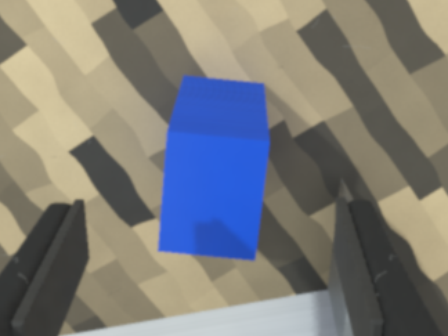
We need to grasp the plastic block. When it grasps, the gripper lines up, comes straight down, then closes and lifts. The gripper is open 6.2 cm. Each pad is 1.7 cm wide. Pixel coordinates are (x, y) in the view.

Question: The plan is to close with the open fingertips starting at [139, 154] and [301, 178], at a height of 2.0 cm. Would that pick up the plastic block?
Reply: Yes
